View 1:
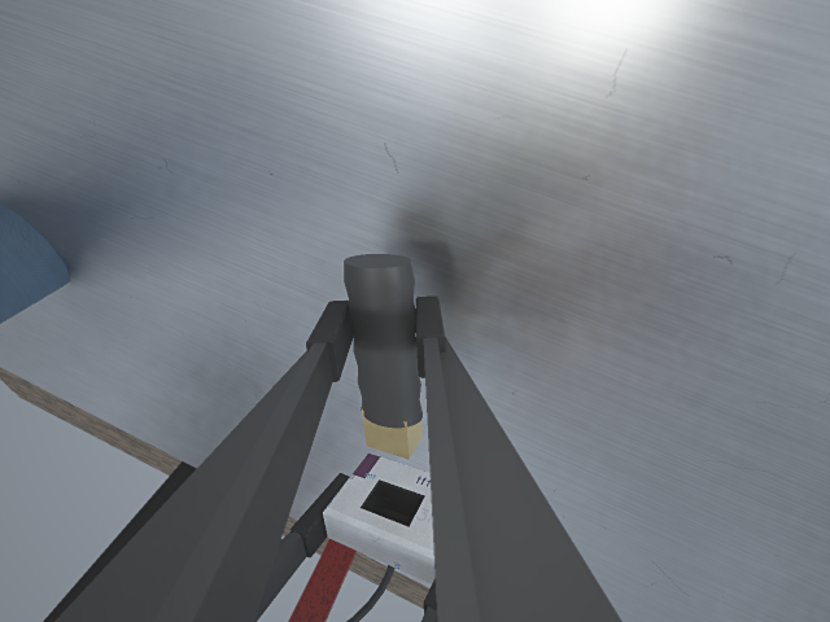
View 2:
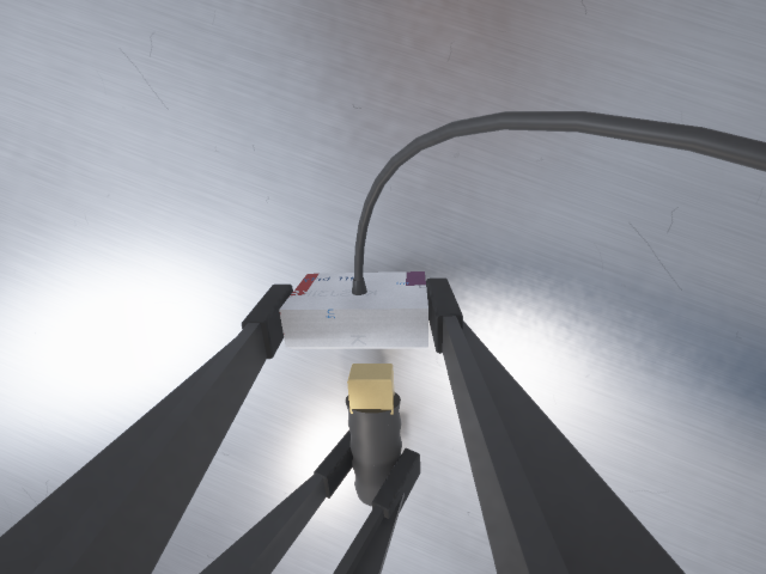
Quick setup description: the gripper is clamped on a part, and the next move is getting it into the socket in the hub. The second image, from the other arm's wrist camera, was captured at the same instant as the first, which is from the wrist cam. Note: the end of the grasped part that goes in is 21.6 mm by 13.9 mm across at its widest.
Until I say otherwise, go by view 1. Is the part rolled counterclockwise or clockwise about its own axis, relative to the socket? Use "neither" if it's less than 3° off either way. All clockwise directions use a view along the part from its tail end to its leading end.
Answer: neither
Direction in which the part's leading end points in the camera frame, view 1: [0.06, 0.92, 0.40]
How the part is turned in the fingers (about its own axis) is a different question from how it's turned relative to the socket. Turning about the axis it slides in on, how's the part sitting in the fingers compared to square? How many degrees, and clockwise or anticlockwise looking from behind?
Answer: 25 degrees clockwise
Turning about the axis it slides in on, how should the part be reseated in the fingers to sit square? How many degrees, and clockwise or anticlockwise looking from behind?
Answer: 25 degrees anticlockwise
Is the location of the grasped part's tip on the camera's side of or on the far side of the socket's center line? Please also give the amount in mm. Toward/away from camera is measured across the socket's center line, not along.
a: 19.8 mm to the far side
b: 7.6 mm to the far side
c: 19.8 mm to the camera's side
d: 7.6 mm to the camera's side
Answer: b
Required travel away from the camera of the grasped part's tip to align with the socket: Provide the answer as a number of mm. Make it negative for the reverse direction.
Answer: -7.6
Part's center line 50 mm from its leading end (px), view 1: (385, 346)
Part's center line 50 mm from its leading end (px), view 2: (376, 446)
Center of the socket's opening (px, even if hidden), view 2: (362, 331)
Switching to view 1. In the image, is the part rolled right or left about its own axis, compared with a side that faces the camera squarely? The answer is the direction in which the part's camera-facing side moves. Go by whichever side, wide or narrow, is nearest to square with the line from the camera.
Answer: Left
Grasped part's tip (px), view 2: (370, 371)
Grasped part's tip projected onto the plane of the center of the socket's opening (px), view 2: (367, 322)
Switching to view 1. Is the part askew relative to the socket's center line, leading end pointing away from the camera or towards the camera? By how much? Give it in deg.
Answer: 0°
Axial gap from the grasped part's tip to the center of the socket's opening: 27.6 mm
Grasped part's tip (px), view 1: (394, 443)
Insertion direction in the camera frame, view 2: [-0.05, -0.92, -0.38]
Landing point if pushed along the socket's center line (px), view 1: (399, 487)
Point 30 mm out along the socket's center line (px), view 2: (366, 386)
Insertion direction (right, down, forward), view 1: [0.06, 0.92, 0.40]
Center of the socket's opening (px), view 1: (393, 501)
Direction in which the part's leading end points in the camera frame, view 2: [-0.05, -0.92, -0.38]
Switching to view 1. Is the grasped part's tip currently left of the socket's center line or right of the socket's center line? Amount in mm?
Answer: Right, 3.6 mm
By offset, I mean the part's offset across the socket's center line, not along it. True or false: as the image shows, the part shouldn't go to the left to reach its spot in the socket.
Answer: False
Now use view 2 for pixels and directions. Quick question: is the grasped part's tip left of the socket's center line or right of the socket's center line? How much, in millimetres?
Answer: Right, 2.4 mm
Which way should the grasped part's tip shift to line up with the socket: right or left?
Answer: Left
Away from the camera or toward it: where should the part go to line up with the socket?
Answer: Toward it
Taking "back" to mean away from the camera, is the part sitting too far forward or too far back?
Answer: too far back
